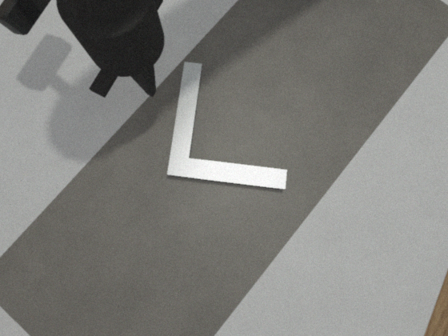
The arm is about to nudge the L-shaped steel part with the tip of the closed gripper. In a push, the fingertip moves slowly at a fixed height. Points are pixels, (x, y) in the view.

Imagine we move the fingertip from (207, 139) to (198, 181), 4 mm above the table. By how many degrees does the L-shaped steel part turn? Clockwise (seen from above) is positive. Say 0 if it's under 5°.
0
